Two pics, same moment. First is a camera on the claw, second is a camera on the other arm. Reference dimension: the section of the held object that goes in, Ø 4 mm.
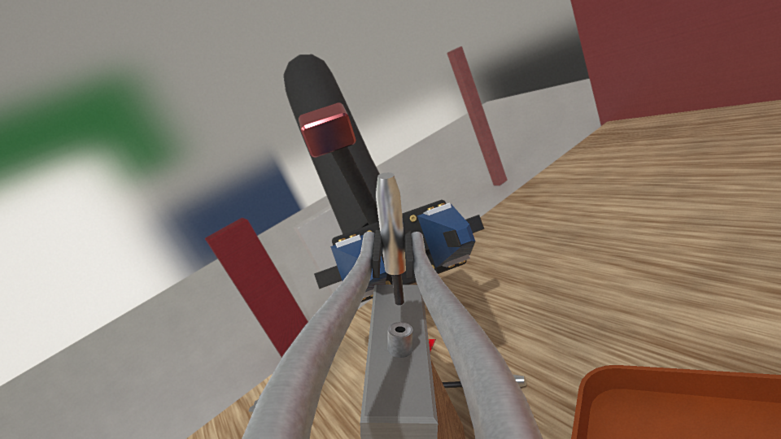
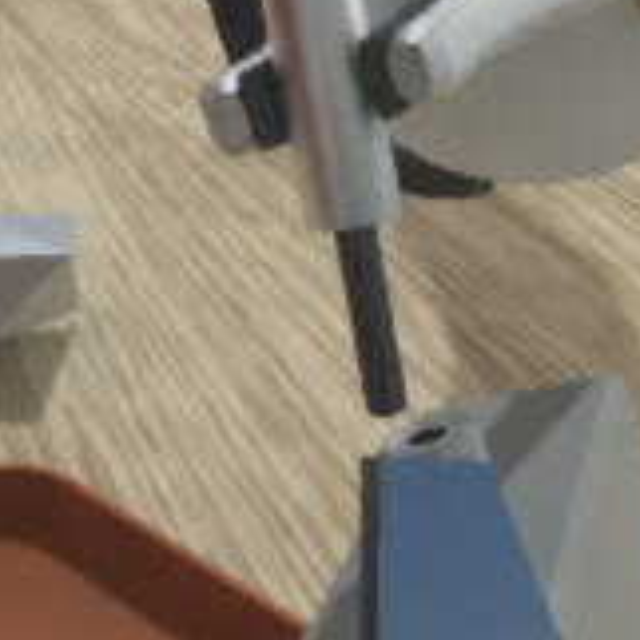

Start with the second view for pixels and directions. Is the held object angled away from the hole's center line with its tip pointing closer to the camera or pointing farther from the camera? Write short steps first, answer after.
If it were straight, the held object would be seen about 71° from end-on
It's seen about 76° from end-on
Its rear end leans 76 - 71 = 5° farther from the camera, so its tip points closer to the camera
So: closer

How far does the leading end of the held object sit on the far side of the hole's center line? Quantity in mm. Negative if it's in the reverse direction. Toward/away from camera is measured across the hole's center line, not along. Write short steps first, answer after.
The second view: tip at (388, 413), hole at (427, 436)
The first view: tip at (399, 303), hole at (400, 329)
Let g be the gap along the axis, d the offset away from the second view's camera, and s the offset to the right in the second view
s ≈ -2.8 mm
In the second view it looks 3.0 mm out along the axis: 0.94 g + 0.34 d = 3.0
In the first view it looks 10.8 mm out along the axis: 0.81 g - 0.56 d - 0.2 s = 10.8
Solving: g = 6.4 mm, d = -9.0 mm
So: -9.0

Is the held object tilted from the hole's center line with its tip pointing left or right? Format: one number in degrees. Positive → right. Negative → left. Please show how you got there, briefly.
Tip at (388, 413)
30 mm back along its center line: (330, 90)
If it were straight, that would be at (288, 103)
The difference has a component of 43.9 px right
At about 11.35 px/mm, that's 43.9 / 11.35 = 3.9 mm
Its rear end leans asin(3.9 / 30) = 7° that way, so its tip points left
So: -7

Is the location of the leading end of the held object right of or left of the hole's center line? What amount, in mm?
left, 2.8 mm

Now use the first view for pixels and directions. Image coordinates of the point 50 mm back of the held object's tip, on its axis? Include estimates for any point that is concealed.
(388, 196)

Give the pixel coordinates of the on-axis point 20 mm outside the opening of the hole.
(400, 286)

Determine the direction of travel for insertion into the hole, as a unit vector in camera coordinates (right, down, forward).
[0.00, 0.93, 0.36]

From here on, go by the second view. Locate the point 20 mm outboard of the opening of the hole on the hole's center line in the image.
(367, 247)

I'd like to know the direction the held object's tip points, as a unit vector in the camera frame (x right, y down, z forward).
[0.17, 0.97, 0.15]

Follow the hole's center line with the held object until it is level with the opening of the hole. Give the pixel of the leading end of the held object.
(408, 476)

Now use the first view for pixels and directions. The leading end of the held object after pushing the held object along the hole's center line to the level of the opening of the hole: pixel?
(399, 316)
